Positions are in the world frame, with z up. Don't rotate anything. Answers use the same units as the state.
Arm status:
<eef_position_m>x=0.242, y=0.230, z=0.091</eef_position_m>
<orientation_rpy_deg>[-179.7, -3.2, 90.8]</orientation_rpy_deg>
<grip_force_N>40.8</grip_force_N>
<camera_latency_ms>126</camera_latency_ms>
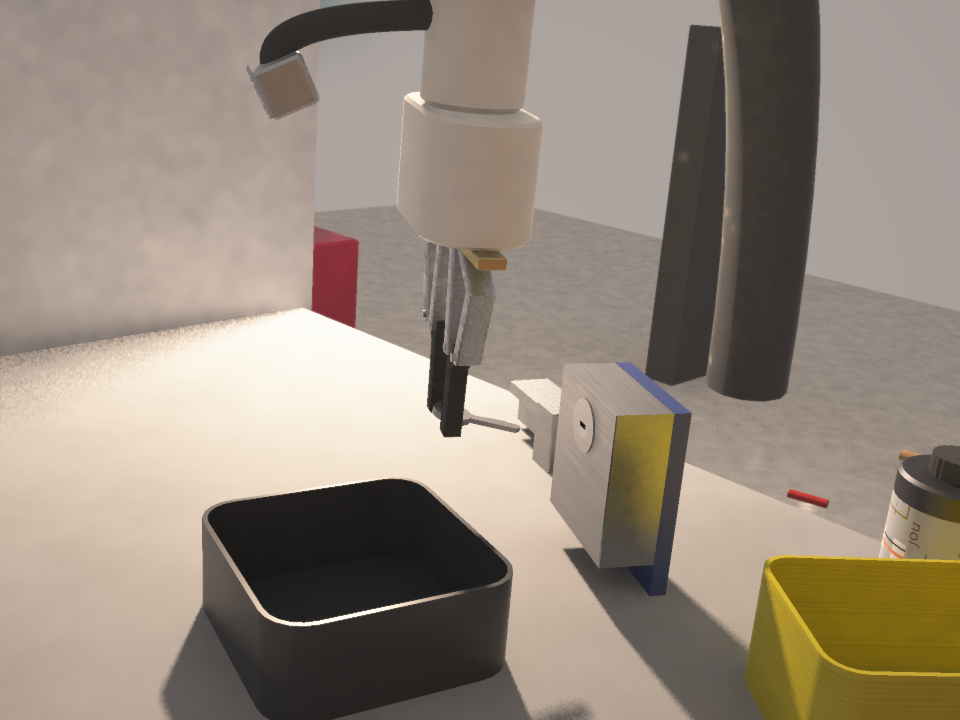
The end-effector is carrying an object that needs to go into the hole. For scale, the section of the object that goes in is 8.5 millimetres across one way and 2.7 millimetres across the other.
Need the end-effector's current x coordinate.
0.242
